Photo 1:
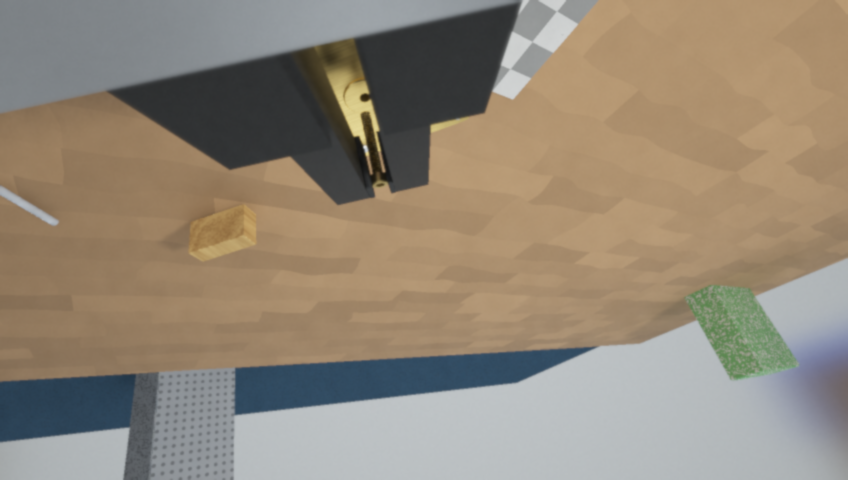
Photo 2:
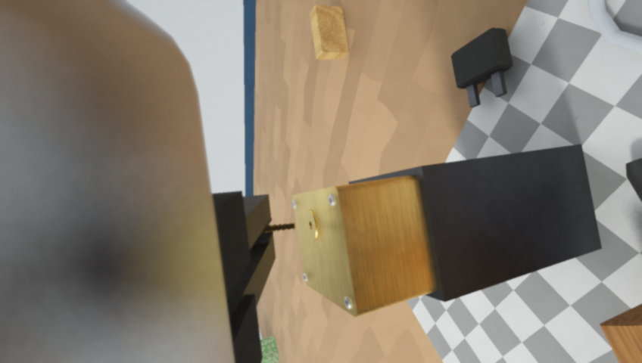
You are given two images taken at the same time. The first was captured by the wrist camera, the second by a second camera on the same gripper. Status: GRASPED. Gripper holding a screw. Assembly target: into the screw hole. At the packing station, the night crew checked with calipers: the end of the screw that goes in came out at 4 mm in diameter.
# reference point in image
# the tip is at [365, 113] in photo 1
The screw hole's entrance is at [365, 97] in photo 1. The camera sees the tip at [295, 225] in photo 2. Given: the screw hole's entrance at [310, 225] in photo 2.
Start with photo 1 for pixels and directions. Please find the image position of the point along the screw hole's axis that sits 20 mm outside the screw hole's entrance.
[373, 136]

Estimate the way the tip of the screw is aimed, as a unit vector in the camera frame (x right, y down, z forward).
[-0.22, -0.95, 0.22]

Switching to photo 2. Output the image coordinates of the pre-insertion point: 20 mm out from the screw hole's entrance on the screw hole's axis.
[272, 232]

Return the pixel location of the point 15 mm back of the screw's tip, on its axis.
[265, 228]

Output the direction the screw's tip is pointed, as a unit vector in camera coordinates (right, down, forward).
[0.99, -0.09, 0.09]

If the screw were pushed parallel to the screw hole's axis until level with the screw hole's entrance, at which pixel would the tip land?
[310, 223]

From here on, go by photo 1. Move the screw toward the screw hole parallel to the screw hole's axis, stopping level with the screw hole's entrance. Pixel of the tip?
[362, 98]

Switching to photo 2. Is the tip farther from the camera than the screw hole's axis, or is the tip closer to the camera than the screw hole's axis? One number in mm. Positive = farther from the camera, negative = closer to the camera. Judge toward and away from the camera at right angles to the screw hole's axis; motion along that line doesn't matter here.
-0.3

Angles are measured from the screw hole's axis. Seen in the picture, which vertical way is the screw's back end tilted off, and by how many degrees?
Up, 5°

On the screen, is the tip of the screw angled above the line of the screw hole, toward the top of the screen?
No

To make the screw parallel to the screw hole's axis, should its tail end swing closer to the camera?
yes

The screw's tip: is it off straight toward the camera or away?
Toward, by 16°.

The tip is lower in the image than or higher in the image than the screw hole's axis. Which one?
higher

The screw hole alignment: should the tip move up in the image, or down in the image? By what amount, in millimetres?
down, 1.1 mm
